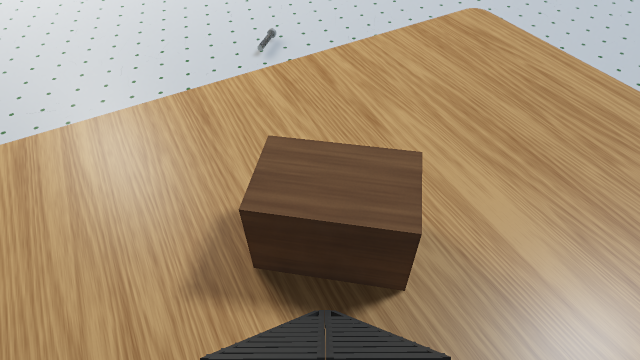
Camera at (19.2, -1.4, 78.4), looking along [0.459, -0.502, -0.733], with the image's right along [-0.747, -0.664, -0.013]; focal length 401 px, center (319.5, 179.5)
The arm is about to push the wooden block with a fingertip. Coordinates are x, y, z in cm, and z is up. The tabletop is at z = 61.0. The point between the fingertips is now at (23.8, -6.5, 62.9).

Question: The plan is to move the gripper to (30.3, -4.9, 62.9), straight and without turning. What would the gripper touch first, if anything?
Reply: Nothing

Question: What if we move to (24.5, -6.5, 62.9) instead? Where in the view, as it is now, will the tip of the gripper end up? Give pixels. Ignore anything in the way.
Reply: (312, 306)
